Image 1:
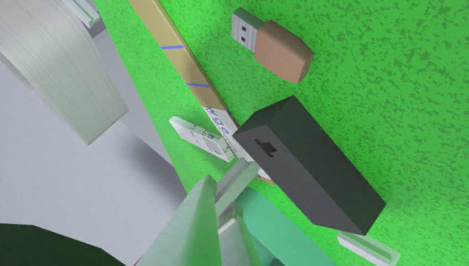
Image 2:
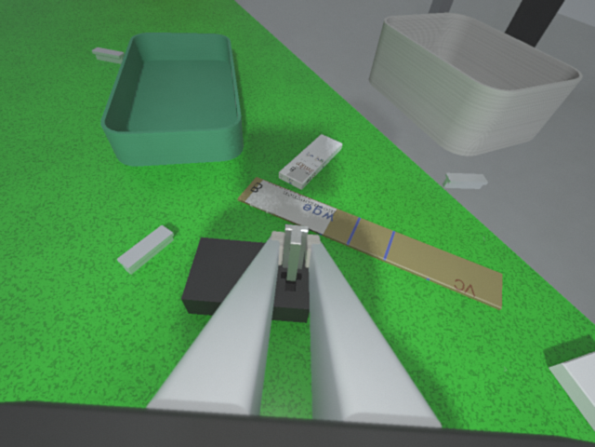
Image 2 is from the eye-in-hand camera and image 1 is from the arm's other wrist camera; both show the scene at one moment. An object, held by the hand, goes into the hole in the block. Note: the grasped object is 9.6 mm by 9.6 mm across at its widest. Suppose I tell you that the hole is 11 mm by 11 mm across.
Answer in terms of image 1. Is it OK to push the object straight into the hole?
Yes. It's lined up and straight, so slide it straight in.

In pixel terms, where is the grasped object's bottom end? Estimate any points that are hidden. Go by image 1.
[252, 164]

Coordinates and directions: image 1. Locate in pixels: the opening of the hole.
[267, 147]

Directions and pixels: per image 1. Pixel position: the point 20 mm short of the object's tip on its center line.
[220, 200]

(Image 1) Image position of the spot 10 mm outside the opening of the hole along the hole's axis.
[252, 164]

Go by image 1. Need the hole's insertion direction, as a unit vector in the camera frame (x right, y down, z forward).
[0.65, -0.68, 0.34]

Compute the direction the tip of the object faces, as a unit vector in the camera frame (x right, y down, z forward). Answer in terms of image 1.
[0.65, -0.68, 0.34]

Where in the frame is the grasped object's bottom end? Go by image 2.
[291, 272]

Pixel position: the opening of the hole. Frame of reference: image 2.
[290, 281]

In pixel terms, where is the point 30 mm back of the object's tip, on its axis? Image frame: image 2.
[296, 235]

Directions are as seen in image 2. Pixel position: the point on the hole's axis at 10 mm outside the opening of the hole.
[291, 271]

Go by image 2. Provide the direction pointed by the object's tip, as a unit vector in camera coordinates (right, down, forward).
[-0.08, 0.62, 0.78]

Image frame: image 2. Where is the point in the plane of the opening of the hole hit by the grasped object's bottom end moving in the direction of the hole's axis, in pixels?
[290, 282]

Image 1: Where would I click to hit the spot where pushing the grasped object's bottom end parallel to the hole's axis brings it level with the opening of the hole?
[267, 147]
